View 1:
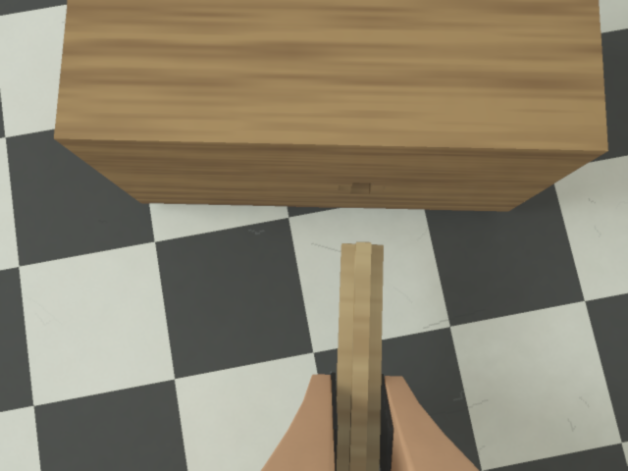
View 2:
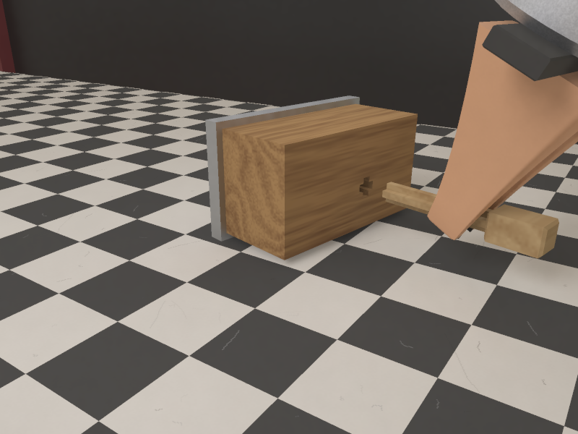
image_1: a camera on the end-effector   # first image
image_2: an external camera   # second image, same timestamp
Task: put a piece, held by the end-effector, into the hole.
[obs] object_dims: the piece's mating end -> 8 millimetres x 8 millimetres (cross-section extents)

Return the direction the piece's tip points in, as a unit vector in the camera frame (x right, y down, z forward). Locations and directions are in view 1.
[0.04, -0.99, 0.17]

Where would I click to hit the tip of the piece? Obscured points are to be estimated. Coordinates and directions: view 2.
(388, 191)

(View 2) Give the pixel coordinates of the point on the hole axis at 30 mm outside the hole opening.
(426, 204)

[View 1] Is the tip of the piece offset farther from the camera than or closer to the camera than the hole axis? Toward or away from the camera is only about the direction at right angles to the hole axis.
Closer

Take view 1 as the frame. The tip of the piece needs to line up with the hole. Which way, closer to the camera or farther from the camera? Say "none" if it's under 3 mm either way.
none

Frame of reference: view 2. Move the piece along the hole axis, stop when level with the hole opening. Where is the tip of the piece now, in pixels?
(366, 185)

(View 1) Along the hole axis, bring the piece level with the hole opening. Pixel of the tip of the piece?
(362, 187)

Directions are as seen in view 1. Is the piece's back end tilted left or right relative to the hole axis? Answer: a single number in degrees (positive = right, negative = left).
-1.0

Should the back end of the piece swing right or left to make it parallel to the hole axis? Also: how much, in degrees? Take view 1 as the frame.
Right, 1.0°

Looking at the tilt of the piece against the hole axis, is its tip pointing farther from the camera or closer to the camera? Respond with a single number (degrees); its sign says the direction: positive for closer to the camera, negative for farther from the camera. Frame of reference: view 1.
-0.4

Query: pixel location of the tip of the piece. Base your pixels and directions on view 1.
(362, 245)

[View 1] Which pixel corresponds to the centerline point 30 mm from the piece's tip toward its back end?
(357, 405)

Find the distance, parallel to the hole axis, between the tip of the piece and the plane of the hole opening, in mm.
11.4 mm

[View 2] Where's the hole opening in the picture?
(366, 187)

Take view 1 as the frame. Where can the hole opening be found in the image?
(361, 188)

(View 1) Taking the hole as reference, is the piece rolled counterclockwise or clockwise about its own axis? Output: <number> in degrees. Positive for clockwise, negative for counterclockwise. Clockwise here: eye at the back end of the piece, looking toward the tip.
-0.4

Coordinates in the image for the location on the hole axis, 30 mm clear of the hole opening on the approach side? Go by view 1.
(359, 343)

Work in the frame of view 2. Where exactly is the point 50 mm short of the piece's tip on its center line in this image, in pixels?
(502, 225)
